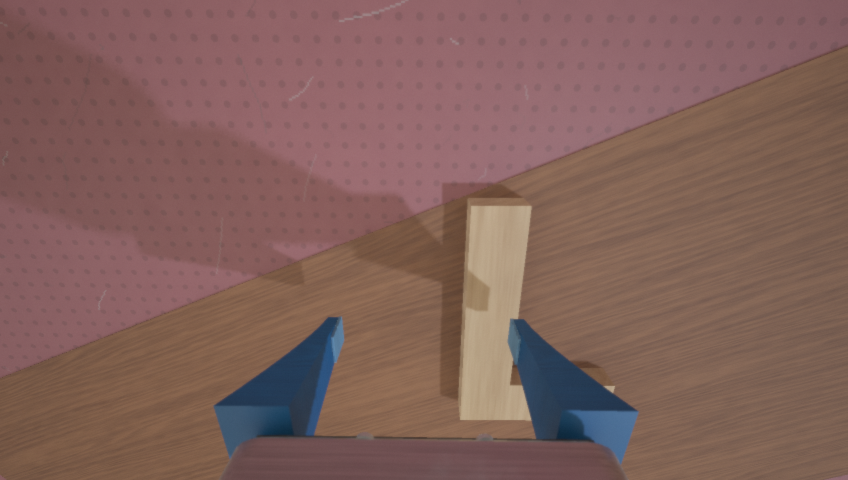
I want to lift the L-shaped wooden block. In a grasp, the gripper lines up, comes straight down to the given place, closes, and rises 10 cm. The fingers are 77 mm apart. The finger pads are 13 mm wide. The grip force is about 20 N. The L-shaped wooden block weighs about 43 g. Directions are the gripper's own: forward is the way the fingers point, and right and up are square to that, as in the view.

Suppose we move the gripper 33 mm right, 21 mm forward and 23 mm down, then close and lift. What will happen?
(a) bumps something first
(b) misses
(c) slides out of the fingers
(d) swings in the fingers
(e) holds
e
